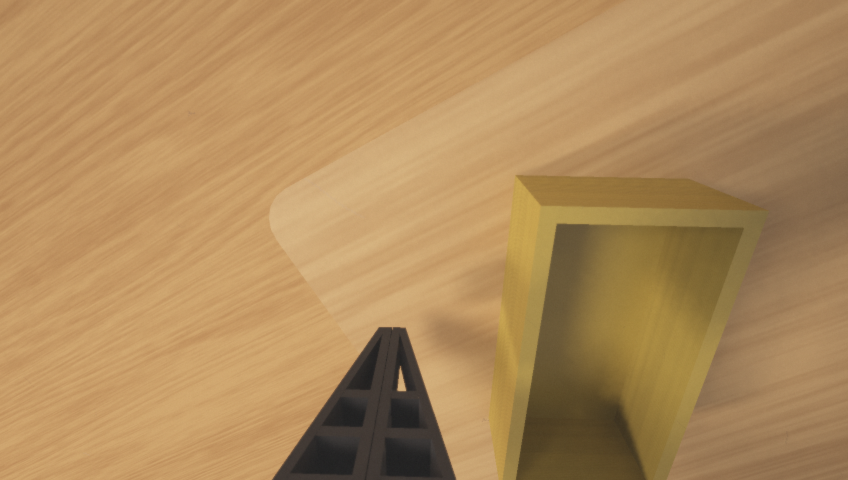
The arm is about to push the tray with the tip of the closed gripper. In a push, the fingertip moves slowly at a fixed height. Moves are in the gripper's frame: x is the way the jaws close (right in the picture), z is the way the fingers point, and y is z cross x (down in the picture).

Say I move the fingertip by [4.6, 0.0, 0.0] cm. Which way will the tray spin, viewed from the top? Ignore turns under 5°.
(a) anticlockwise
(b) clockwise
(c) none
c

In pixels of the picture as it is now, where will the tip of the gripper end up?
[552, 345]
